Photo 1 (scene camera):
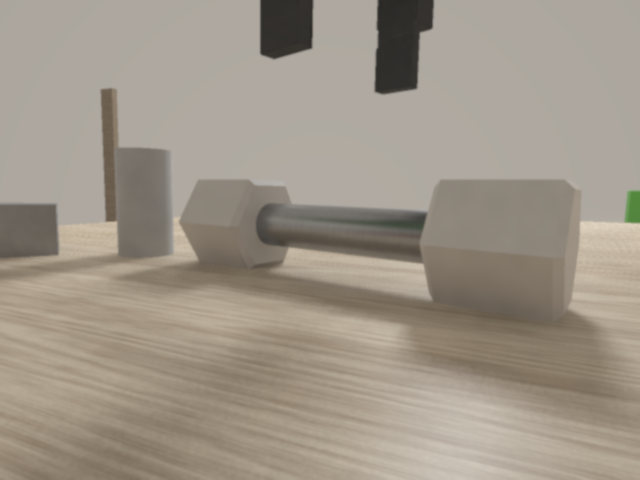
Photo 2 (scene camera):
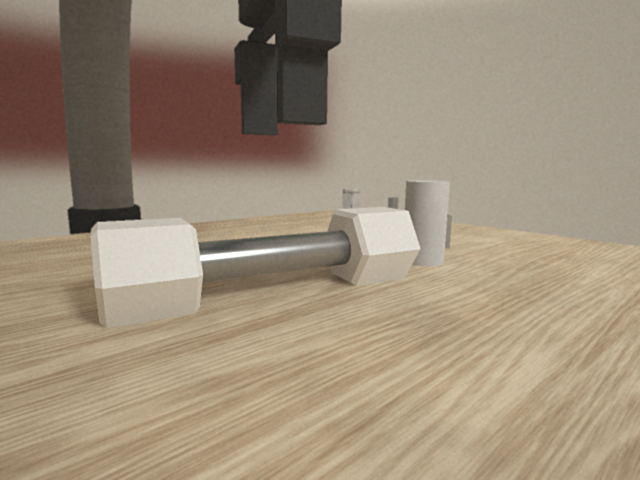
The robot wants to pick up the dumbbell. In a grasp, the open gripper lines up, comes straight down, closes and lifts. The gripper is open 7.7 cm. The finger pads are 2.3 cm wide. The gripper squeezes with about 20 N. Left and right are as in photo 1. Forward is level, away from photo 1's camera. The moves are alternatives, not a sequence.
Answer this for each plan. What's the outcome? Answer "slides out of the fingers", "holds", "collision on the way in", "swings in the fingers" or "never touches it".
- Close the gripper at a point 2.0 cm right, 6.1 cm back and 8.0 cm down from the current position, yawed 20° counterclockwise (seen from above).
collision on the way in
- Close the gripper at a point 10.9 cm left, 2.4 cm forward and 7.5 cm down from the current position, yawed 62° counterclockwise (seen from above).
collision on the way in
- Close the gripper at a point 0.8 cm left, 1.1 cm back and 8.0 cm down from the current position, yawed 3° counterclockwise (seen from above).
holds
